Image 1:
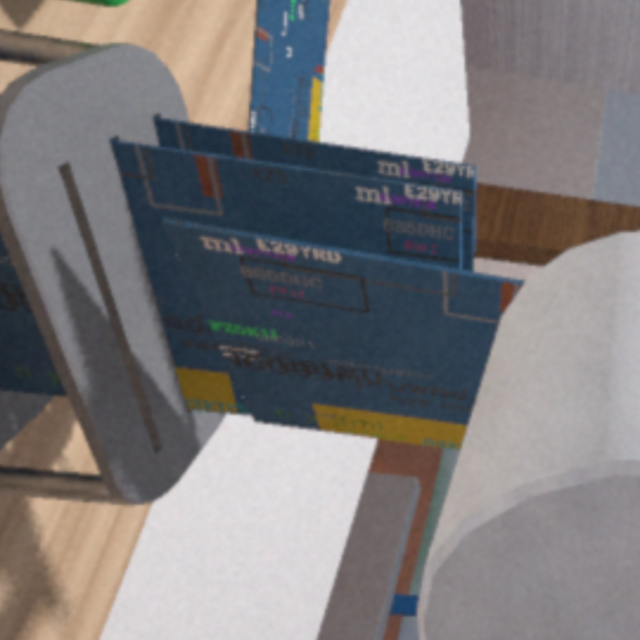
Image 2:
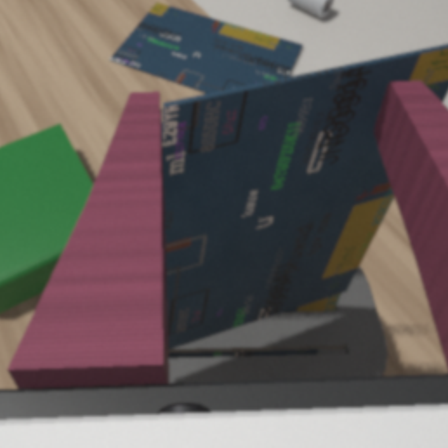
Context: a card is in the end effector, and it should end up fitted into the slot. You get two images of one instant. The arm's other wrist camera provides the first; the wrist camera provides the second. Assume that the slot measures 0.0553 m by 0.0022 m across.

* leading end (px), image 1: [216, 338]
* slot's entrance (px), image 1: [117, 327]
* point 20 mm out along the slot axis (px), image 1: [249, 343]
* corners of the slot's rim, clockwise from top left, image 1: [58, 168], [69, 162], [162, 446], [155, 455]
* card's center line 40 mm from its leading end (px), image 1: [462, 375]
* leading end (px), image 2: [251, 320]
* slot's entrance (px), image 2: [242, 351]
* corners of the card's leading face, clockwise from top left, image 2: [153, 351], [339, 290], [341, 293], [154, 355]
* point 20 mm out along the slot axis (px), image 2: [249, 318]
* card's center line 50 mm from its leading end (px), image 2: [288, 204]
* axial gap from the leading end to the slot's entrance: 13.7 mm
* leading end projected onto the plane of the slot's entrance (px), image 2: [247, 343]
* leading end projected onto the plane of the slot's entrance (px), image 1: [127, 327]
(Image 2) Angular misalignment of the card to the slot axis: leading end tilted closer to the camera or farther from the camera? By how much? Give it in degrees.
closer, 1°
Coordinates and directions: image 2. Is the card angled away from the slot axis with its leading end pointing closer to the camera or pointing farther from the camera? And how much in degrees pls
closer, 1°
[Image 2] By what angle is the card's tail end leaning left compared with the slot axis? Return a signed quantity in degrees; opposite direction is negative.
-3
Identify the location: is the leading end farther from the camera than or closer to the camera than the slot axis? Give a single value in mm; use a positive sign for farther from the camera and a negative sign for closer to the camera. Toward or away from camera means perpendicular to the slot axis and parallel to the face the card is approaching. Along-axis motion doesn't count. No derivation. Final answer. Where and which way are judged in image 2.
2.3
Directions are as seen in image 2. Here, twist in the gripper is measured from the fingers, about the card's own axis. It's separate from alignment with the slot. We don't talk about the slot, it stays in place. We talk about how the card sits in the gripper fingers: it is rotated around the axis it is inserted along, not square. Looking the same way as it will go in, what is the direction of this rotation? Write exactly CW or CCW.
CCW
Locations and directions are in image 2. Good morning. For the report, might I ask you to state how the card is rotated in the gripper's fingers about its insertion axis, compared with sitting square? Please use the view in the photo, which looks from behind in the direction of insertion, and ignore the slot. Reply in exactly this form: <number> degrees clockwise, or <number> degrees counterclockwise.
17 degrees counterclockwise
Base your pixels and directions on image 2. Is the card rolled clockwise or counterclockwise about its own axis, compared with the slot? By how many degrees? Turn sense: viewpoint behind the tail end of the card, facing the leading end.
counterclockwise, 17°
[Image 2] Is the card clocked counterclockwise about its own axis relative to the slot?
yes
